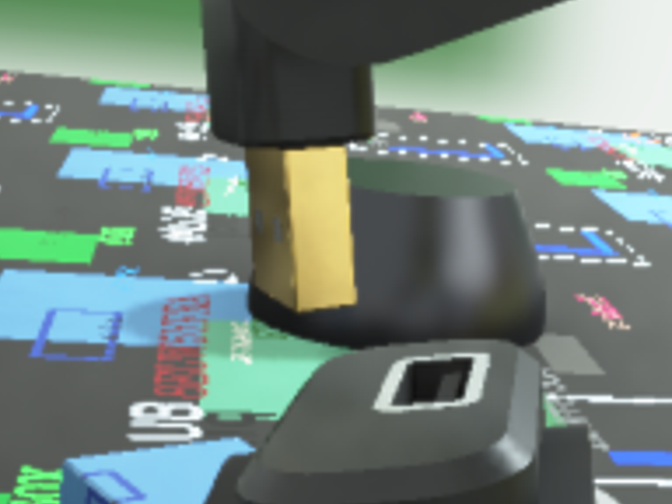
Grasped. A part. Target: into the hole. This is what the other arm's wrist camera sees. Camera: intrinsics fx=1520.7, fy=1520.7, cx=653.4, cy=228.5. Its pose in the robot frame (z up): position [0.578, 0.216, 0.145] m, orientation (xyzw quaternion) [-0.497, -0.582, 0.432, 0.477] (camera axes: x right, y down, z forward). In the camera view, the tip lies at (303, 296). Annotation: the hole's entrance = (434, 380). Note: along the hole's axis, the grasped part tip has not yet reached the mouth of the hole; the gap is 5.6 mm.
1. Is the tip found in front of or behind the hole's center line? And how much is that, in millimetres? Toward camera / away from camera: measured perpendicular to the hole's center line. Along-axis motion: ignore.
8.5 mm behind
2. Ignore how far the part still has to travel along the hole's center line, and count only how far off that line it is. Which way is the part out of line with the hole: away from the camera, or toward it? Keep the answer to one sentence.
It is out of line away from the camera.
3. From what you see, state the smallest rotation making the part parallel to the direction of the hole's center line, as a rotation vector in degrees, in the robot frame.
[2, 0, 0]
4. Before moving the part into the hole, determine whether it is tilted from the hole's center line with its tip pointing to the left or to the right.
left
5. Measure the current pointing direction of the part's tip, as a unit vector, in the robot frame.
[0.01, 0.16, -0.99]
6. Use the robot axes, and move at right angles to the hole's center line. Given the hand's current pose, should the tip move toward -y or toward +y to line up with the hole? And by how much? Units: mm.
10.5 mm +y
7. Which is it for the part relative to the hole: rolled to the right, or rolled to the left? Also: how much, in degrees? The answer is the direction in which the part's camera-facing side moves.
26 degrees right
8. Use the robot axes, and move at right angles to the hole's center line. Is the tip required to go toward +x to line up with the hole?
yes
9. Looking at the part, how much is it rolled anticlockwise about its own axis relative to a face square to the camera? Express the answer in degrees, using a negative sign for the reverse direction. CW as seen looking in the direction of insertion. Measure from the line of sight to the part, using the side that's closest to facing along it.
15
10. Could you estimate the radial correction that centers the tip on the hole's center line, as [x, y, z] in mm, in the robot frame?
[6.0, 10.5, 2.1]
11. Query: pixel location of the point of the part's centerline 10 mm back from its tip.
(294, 165)
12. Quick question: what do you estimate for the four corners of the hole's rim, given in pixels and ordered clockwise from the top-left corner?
(408, 362), (475, 356), (463, 401), (388, 407)
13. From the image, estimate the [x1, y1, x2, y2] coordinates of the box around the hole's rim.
[388, 356, 475, 407]
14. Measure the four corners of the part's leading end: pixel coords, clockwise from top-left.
(253, 287), (310, 281), (356, 306), (296, 314)
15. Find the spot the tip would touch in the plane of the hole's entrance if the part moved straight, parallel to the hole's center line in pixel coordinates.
(311, 367)
